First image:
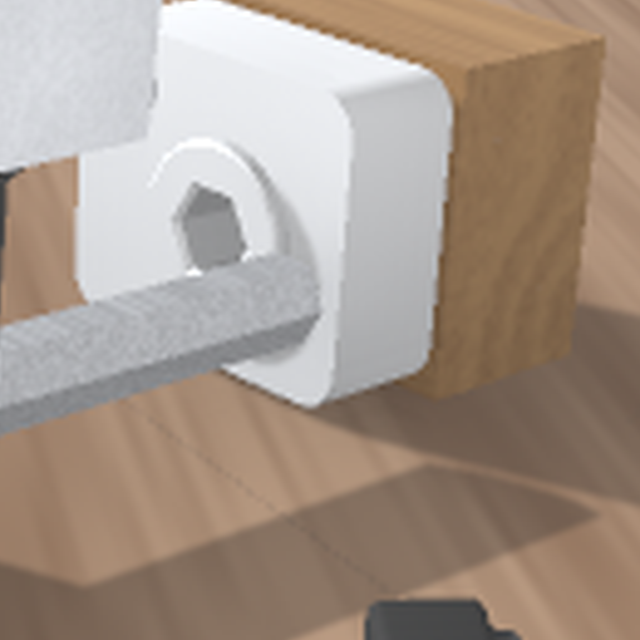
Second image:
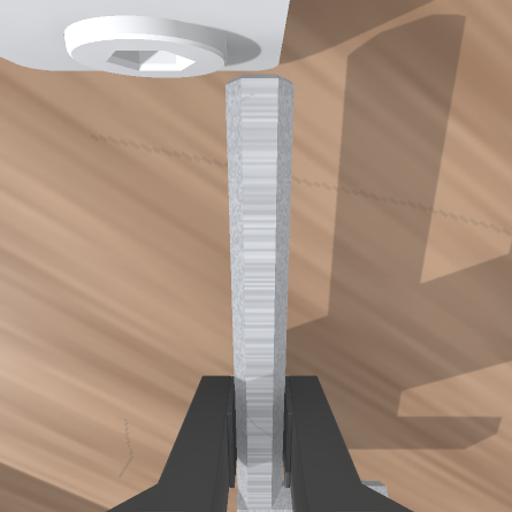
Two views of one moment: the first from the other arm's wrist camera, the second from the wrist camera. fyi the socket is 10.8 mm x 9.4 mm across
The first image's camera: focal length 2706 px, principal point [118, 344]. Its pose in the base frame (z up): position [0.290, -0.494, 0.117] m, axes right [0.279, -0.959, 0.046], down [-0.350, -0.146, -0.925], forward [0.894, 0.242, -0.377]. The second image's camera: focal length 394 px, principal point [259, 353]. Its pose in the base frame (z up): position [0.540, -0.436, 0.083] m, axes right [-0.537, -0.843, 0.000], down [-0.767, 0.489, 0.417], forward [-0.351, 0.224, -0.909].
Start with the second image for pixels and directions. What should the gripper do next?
Move the held hex key 15 mm to the left. Then push it straight in.
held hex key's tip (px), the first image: [293, 296]
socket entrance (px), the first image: [209, 236]
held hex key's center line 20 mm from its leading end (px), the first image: [151, 337]
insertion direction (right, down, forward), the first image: [0.75, -0.22, 0.62]
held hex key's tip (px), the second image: [259, 80]
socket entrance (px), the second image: [150, 61]
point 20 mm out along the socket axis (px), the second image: [165, 214]
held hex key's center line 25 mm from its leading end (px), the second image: [259, 255]
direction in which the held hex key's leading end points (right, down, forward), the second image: [0.00, -0.91, -0.42]
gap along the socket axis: 2 mm
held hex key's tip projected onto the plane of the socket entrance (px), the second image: [259, 64]
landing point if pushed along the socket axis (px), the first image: [305, 292]
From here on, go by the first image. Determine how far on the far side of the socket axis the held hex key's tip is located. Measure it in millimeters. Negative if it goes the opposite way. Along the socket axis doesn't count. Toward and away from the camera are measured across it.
-12
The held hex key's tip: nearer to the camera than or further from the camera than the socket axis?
nearer
